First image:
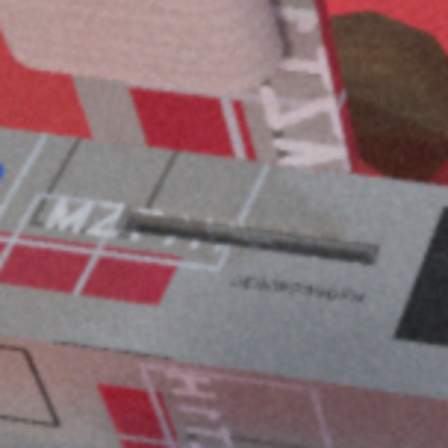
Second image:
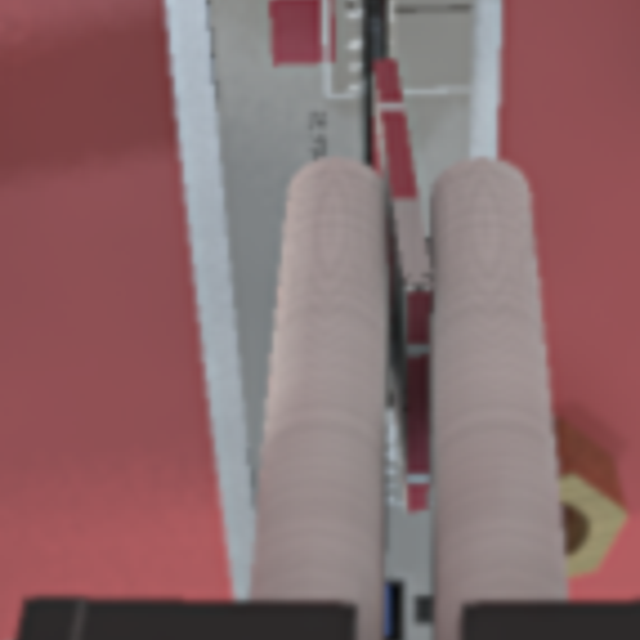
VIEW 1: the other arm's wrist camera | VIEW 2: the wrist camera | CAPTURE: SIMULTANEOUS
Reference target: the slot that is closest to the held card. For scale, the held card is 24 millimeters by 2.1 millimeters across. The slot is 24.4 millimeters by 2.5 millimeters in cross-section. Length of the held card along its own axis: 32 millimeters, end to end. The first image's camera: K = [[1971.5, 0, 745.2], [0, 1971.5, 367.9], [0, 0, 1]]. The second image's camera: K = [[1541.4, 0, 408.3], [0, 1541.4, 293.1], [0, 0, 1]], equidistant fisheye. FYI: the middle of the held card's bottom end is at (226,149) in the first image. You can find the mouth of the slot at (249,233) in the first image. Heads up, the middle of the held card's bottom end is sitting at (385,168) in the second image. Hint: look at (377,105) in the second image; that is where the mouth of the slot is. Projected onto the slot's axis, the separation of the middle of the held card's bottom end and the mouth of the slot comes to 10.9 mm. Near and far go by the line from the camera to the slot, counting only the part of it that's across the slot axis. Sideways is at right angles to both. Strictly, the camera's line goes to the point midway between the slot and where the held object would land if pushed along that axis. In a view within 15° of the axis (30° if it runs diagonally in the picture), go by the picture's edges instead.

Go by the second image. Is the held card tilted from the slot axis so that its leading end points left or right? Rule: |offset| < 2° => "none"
none
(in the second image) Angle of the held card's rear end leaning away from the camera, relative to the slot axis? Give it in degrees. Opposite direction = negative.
0.0
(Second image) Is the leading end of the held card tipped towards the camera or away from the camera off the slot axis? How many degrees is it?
0.0°
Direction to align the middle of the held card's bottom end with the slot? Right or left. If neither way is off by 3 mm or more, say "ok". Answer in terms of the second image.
ok
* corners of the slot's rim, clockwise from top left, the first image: (130,207), (379,240), (371,260), (120,226)
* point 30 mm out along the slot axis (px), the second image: (403,300)
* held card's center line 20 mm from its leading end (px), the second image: (404,307)
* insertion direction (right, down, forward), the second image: [-0.09, -0.64, 0.77]
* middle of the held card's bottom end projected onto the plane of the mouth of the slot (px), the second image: (377,105)
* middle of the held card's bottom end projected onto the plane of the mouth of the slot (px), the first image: (249,233)
